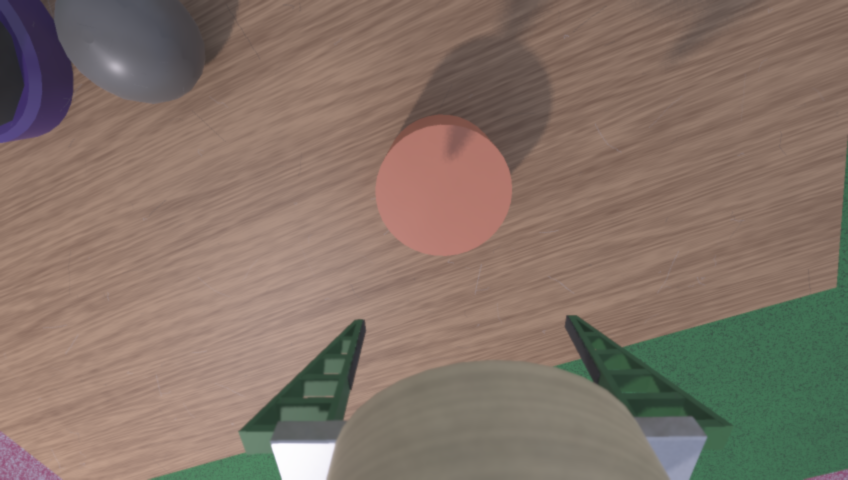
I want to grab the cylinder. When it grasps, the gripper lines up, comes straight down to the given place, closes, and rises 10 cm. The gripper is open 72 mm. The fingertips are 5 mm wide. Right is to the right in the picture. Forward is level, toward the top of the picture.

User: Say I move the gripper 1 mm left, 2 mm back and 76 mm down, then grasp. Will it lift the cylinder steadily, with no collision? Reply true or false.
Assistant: false

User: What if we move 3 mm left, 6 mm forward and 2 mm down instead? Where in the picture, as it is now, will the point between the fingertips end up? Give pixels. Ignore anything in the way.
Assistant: (456, 305)

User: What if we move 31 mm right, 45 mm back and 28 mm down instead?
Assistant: (519, 362)

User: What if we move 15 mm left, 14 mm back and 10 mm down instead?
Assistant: (423, 334)

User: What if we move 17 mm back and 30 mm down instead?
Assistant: (457, 312)

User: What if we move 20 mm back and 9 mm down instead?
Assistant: (460, 348)

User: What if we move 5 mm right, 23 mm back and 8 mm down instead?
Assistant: (471, 356)

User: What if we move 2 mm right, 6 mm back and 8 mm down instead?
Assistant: (467, 323)
